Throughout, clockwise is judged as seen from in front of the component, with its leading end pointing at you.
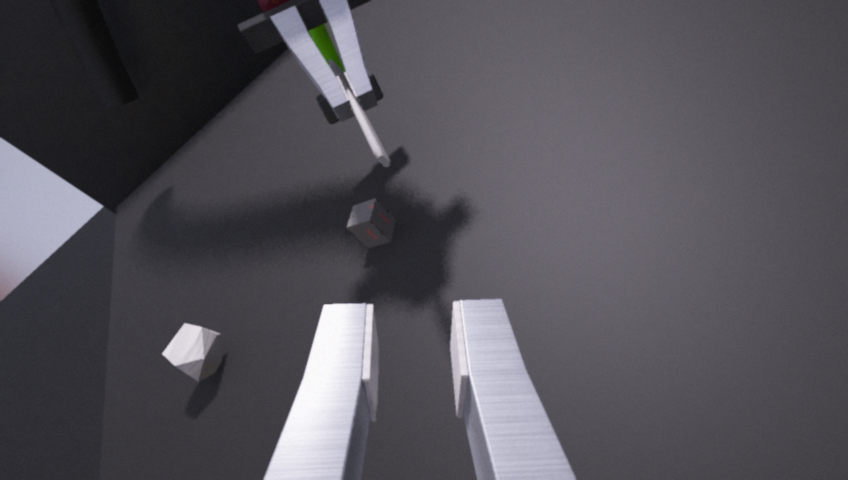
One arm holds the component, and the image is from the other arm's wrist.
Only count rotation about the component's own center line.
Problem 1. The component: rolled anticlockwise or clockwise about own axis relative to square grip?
anticlockwise
